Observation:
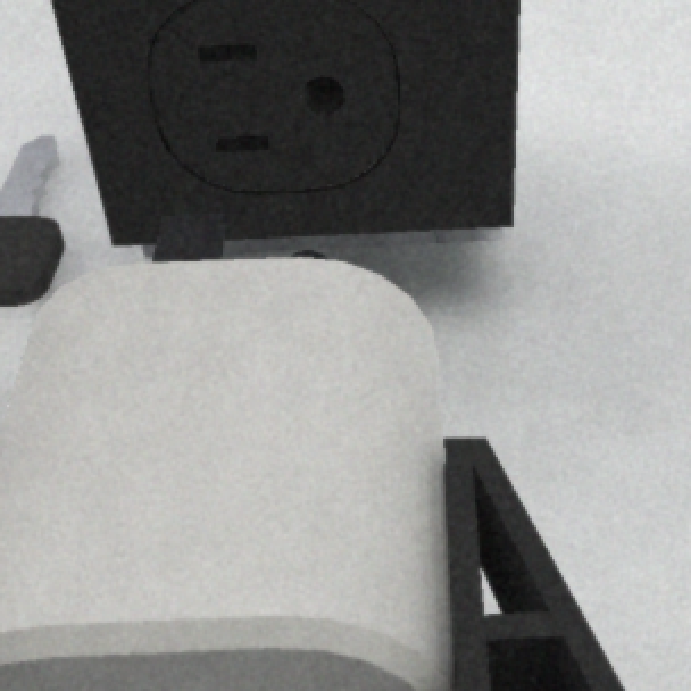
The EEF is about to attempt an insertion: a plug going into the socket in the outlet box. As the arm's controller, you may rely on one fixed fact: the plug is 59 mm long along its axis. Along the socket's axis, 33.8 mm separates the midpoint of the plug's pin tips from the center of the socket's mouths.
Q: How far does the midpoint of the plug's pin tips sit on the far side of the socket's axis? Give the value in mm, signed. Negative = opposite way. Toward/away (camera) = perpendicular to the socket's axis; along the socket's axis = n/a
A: 0.2
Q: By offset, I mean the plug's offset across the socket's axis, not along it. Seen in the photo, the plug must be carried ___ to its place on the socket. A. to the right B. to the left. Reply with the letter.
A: A
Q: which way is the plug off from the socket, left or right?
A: left
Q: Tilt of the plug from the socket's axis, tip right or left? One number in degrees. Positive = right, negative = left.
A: 2
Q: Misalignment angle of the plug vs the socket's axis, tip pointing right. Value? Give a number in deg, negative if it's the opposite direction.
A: 2
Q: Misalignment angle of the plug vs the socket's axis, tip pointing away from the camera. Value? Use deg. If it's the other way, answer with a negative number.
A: 1
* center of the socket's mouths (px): (276, 98)
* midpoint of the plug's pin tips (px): (252, 267)
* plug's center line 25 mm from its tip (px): (233, 432)
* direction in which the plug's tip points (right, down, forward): [-0.04, -0.69, 0.73]
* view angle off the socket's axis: 31°
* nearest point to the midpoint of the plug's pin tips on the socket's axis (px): (266, 266)
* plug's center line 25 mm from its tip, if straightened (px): (240, 437)
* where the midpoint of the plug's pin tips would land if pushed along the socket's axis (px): (264, 98)
